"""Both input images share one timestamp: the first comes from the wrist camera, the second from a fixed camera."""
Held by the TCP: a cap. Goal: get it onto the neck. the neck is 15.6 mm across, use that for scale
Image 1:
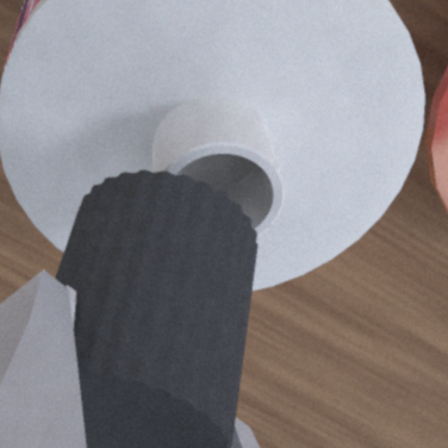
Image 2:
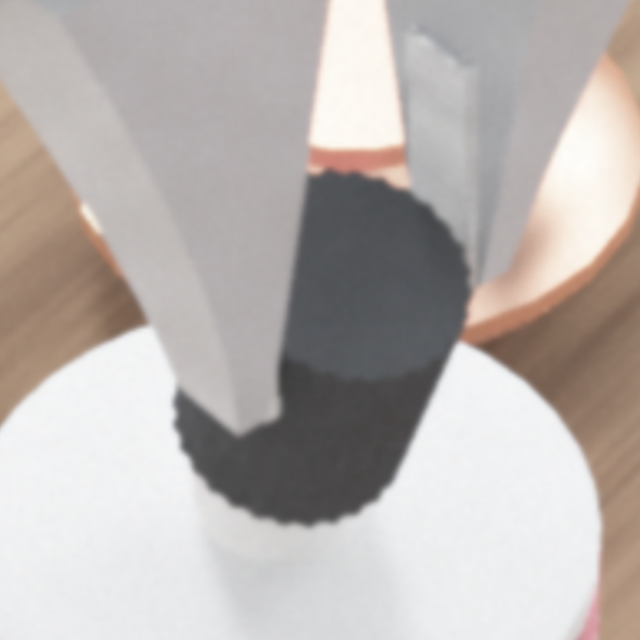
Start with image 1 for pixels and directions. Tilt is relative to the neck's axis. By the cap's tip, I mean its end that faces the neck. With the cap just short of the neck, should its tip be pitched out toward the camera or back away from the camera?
Back away from the camera

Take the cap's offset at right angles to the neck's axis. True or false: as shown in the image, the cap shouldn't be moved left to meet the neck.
True

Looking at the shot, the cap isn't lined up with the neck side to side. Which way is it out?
Left

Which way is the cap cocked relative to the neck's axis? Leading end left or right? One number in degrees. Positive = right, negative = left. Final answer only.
14

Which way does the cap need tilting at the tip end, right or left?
Left

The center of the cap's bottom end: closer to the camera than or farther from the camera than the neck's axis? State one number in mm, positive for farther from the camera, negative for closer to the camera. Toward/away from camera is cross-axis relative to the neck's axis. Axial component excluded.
0.6
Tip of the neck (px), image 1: (220, 198)
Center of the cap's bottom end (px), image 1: (166, 233)
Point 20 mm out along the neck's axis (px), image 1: (240, 316)
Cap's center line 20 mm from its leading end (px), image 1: (129, 390)
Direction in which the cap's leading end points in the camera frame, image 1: [0.22, -0.67, 0.71]
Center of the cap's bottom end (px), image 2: (289, 422)
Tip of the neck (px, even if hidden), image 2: (277, 407)
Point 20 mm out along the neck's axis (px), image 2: (273, 242)
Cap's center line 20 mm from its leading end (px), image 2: (339, 300)
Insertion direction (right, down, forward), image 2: [0.05, 0.77, 0.63]
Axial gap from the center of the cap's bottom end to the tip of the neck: 4.7 mm
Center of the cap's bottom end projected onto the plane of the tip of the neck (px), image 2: (290, 460)
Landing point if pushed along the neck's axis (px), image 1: (164, 208)
